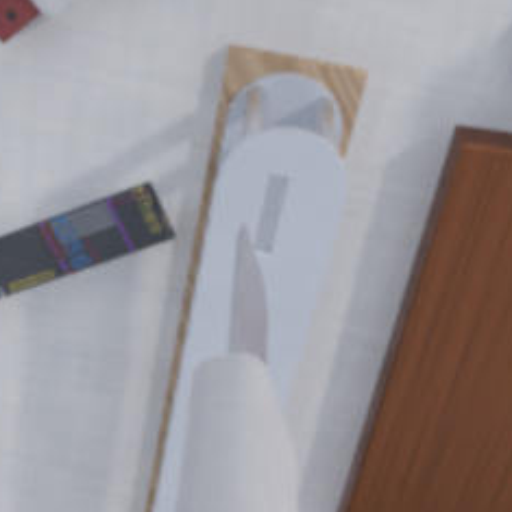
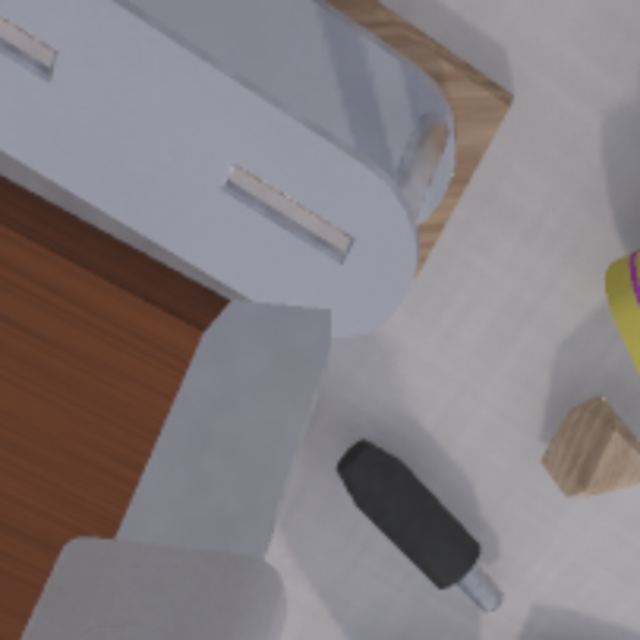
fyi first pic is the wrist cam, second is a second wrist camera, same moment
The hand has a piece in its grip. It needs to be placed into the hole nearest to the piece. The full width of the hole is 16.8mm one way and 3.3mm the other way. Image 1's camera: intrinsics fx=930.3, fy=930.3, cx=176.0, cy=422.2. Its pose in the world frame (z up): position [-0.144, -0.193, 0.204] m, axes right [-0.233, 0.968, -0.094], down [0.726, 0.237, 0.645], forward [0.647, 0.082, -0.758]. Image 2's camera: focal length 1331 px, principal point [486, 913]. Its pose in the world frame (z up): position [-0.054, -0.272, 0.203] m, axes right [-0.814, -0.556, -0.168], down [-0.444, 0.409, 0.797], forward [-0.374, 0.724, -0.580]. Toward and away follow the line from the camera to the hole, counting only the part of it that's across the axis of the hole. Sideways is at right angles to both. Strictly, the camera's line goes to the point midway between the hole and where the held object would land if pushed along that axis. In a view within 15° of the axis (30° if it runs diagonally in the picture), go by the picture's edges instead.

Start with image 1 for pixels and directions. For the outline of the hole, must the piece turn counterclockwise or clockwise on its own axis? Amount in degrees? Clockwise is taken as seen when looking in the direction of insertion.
27° clockwise
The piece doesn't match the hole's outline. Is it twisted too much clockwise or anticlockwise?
anticlockwise
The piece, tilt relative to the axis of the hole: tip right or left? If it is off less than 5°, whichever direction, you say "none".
none
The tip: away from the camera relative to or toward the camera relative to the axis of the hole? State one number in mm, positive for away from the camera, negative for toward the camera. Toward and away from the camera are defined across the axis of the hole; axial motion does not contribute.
-5
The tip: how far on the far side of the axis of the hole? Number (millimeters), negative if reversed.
-5
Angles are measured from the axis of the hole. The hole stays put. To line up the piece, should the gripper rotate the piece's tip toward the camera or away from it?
Rotate the tip 3° toward the camera.
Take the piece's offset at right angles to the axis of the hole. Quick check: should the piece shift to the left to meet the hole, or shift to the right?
It should shift to the right.
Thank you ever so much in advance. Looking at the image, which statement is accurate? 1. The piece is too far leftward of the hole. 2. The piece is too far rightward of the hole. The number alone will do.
1
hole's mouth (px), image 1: [268, 216]
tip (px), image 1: [253, 253]
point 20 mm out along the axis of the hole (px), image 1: [266, 268]
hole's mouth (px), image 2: [287, 213]
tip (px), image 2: [282, 307]
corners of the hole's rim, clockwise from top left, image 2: [232, 165], [350, 239], [340, 259], [224, 187]
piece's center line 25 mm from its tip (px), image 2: [233, 435]
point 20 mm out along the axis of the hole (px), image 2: [245, 294]
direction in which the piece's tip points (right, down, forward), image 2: [0.13, -0.82, 0.56]
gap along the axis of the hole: 23 mm
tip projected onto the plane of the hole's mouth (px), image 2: [328, 211]
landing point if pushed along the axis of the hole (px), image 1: [257, 193]
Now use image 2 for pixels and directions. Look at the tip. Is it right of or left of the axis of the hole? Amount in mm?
4 mm right
